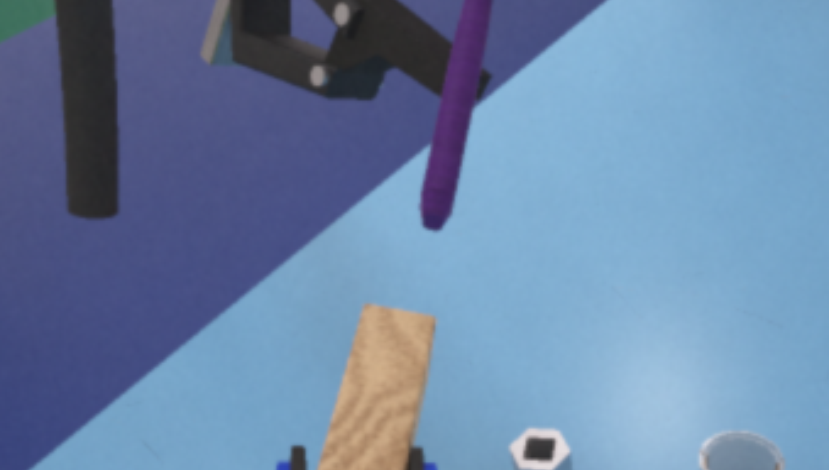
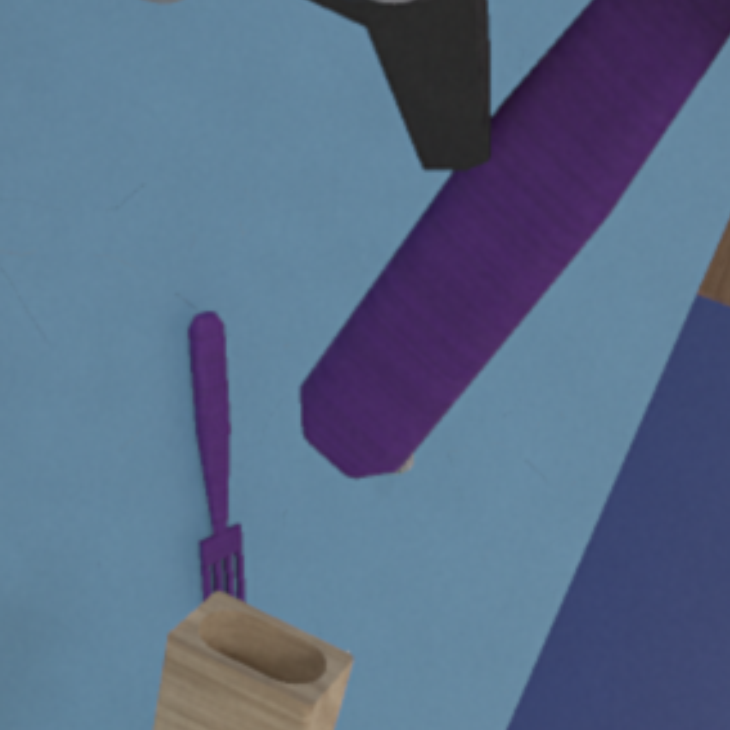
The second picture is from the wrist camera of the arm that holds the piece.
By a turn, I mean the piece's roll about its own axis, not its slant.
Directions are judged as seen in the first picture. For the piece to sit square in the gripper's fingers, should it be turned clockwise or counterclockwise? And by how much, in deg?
21.1° clockwise
